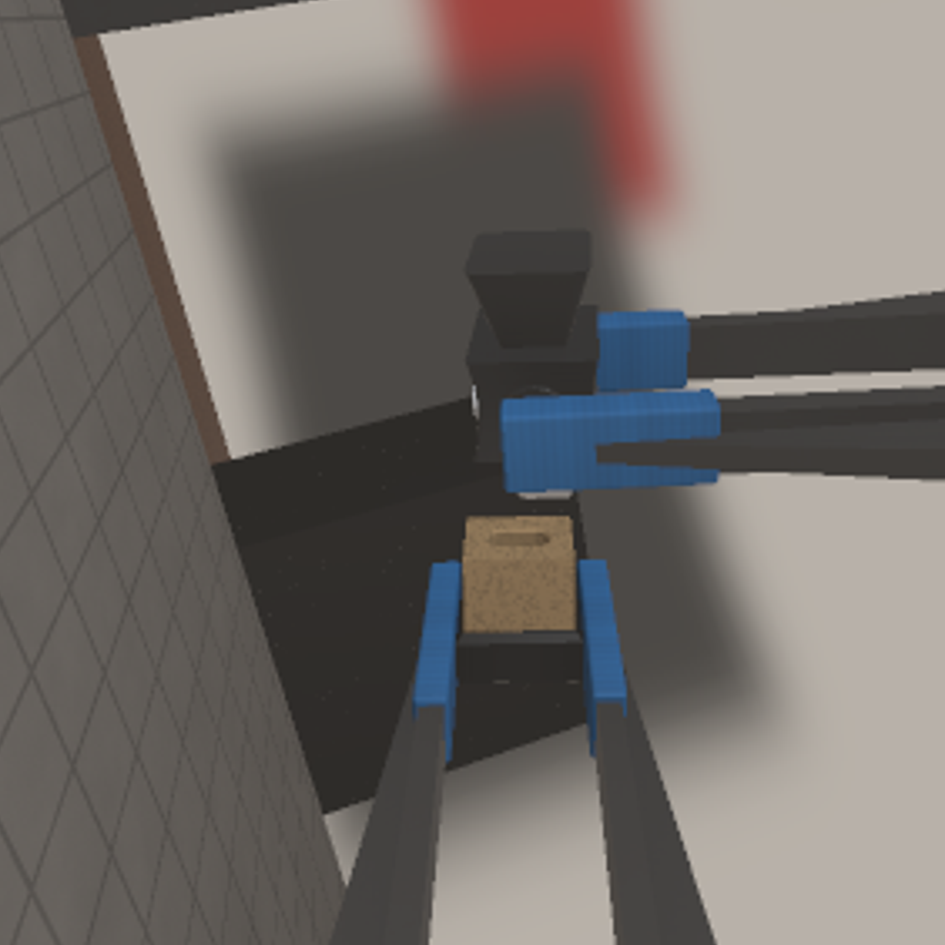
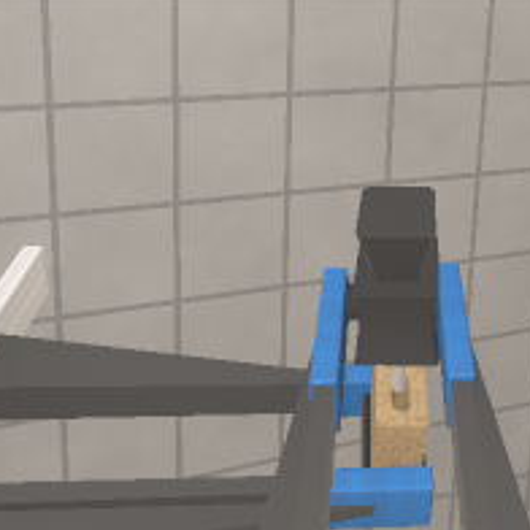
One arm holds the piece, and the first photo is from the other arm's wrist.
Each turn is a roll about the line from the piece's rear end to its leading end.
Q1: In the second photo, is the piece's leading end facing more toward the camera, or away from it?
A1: Away
